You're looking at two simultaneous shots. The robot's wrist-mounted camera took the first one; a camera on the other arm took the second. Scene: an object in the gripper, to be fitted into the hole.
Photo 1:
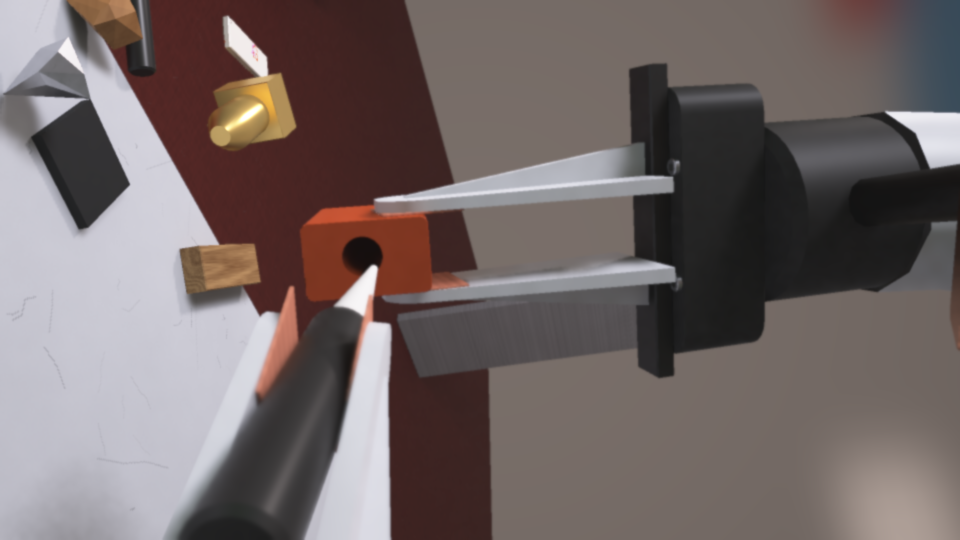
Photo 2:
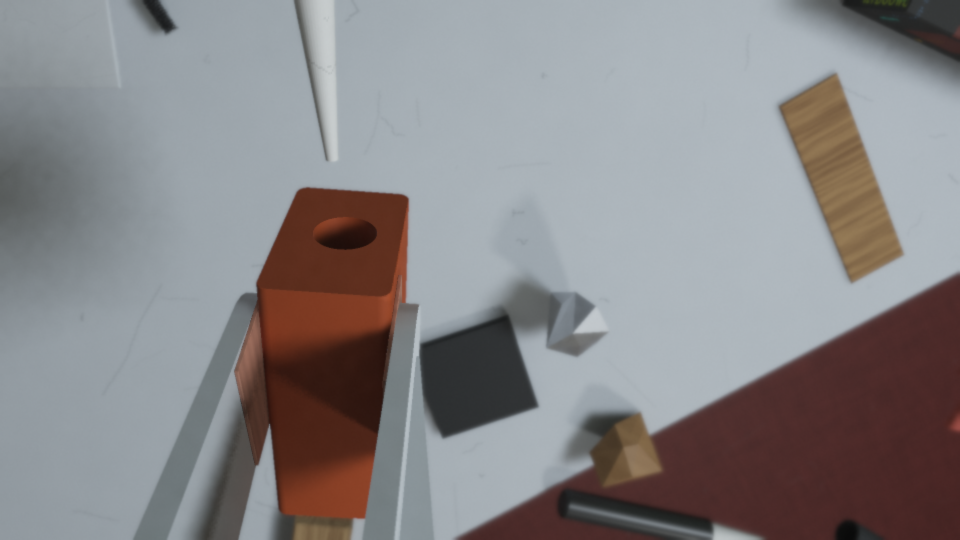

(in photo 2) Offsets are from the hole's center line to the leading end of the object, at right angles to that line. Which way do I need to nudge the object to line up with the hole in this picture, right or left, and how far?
Right, 2 mm
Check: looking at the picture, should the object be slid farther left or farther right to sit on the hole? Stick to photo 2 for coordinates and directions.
Farther right
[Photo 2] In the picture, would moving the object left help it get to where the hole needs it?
No
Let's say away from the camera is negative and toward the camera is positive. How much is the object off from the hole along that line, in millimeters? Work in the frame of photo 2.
+3 mm
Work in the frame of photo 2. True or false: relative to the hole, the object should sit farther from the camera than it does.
True
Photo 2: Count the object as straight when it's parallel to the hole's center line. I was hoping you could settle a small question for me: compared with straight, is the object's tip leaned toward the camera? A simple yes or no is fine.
Yes
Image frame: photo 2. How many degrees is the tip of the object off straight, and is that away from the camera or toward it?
7°, toward the camera
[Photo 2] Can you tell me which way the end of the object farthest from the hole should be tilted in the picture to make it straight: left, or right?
Right
